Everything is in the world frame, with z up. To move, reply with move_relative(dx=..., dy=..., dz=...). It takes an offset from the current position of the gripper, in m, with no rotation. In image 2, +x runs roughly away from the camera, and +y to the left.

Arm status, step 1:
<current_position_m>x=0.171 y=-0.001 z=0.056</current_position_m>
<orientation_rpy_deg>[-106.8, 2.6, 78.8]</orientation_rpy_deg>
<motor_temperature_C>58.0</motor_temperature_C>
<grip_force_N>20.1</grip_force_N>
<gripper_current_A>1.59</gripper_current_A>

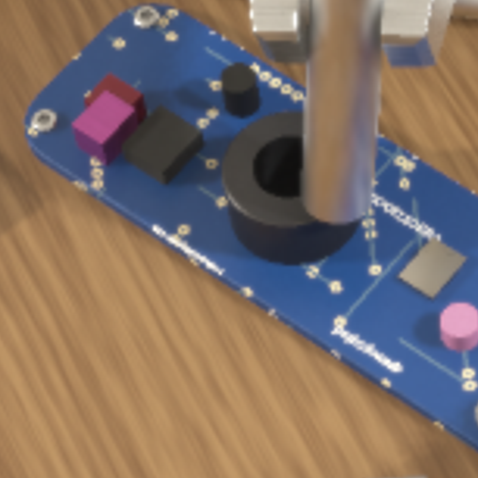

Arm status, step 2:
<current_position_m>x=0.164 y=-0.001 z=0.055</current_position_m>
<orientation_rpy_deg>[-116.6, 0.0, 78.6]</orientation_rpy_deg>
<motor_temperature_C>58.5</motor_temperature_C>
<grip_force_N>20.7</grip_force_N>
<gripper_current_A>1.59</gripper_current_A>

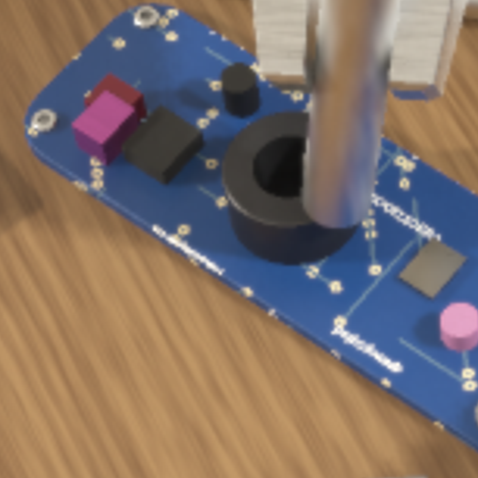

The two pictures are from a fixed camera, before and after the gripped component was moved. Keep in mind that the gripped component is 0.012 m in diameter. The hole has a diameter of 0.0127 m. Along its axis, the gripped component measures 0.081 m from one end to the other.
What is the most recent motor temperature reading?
58.5 C

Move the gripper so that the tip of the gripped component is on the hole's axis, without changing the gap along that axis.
move_relative(dx=0.008, dy=0.008, dz=0.000)

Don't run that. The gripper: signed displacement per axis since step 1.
x=-0.007 y=0.000 z=-0.001

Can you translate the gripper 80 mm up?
move_relative(dx=0.000, dy=0.000, dz=0.080)
